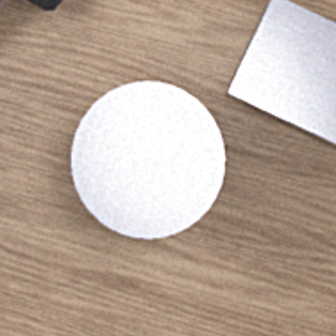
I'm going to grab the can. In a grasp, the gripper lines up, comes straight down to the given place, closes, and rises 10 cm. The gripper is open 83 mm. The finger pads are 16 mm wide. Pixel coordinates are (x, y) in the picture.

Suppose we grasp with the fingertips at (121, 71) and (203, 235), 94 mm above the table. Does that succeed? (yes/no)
yes
